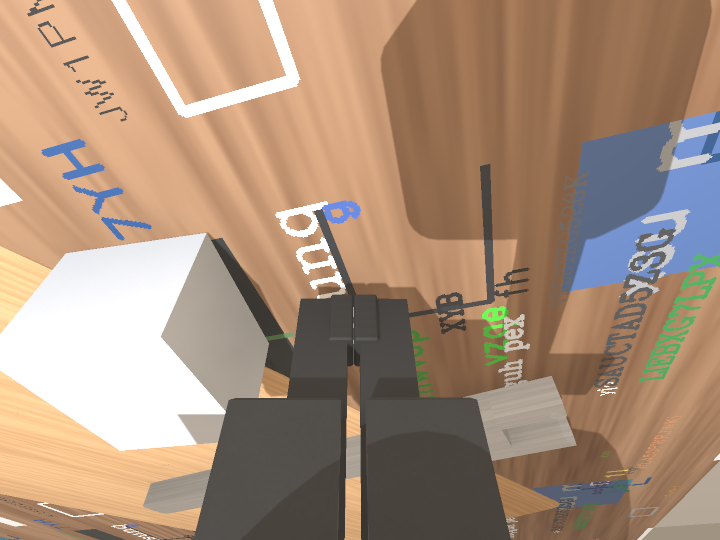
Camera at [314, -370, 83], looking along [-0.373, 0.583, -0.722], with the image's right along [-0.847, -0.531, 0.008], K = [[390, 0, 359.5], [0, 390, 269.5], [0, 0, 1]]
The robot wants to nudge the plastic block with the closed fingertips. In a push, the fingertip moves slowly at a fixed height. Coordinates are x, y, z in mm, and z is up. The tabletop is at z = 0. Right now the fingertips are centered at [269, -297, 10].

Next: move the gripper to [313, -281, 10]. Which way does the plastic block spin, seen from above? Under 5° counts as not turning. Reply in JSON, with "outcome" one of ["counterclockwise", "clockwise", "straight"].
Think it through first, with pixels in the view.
The push goes from [353, 308] to [184, 287].
In the view, it goes mostly left.
The center of mass is at [160, 348]. Projected to the push's height, it's at [169, 328].
The push's line passes above the center of mass.
Pushing left, above the center of mass, turns it counterclockwise.
Answer: {"outcome": "counterclockwise"}

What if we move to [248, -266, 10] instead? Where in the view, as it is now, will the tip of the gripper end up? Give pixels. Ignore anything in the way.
[360, 378]

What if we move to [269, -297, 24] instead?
[356, 350]

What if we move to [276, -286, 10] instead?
[317, 321]
